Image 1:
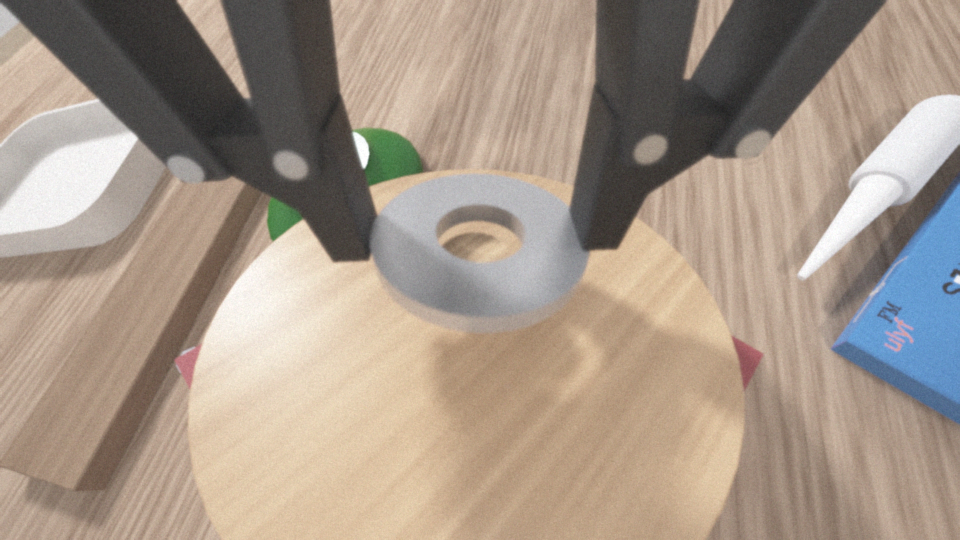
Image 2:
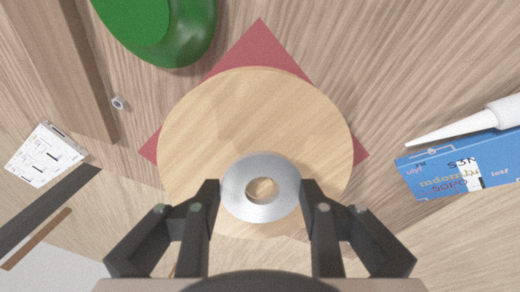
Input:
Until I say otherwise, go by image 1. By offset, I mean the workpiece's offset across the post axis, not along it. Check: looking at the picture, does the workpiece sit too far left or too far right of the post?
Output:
Too far right
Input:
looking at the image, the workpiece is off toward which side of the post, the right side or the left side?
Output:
the right side
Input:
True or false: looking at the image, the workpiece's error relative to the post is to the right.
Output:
True
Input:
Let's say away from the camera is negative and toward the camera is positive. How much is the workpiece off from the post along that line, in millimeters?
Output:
-1.2 mm
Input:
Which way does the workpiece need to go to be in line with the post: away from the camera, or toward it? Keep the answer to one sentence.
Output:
It needs to go toward the camera.
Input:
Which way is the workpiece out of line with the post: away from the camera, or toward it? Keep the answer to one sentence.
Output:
It is out of line away from the camera.
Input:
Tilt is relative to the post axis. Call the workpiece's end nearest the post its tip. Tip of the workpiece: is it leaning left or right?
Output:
Left.
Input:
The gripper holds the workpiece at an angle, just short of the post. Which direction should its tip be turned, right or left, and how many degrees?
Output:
Right, 2.4 degrees
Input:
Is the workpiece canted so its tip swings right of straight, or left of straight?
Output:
Left
